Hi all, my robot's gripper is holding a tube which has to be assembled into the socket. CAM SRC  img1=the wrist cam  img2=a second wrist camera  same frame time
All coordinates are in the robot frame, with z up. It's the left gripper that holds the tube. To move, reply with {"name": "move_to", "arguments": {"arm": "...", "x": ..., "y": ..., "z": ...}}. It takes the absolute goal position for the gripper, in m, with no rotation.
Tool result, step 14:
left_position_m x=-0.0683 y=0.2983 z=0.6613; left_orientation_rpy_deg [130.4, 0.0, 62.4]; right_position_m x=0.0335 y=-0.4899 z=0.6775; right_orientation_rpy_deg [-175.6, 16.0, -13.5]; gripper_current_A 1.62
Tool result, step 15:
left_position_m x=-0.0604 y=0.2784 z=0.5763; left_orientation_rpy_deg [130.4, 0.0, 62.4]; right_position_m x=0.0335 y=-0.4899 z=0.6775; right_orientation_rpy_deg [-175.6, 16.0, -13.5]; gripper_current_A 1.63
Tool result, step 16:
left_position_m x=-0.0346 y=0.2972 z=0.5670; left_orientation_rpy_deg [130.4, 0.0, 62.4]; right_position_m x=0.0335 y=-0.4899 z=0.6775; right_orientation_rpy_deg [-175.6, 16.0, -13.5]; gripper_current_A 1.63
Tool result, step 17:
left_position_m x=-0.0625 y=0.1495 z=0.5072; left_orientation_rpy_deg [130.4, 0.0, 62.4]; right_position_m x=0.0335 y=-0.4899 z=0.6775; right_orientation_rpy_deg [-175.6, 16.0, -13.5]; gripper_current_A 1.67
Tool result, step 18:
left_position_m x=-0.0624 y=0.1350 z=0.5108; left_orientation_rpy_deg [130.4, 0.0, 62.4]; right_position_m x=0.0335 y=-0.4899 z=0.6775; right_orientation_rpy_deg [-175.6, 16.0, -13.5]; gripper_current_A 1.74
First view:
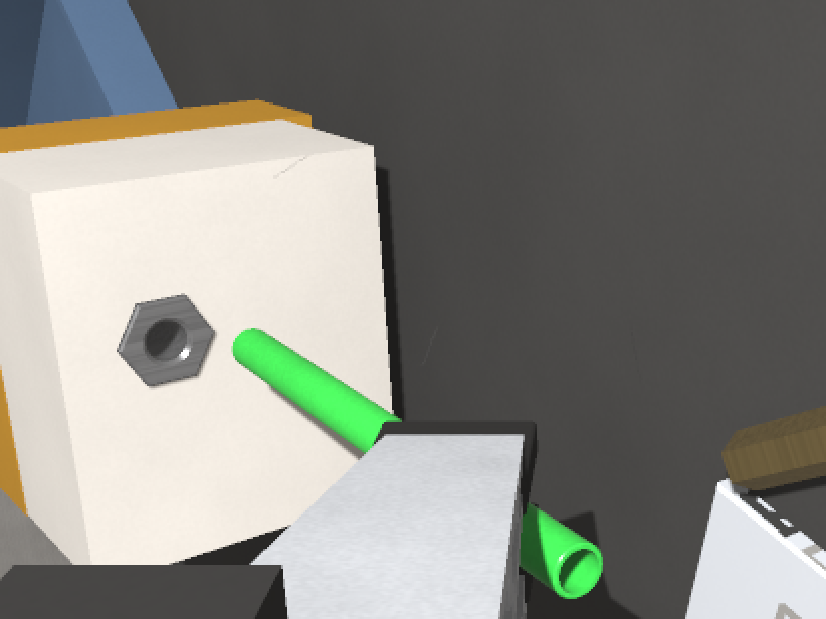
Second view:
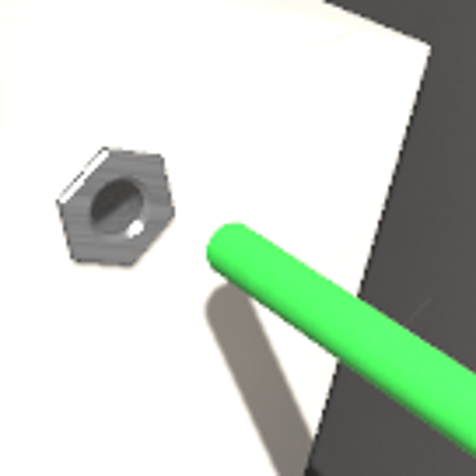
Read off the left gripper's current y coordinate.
0.1350
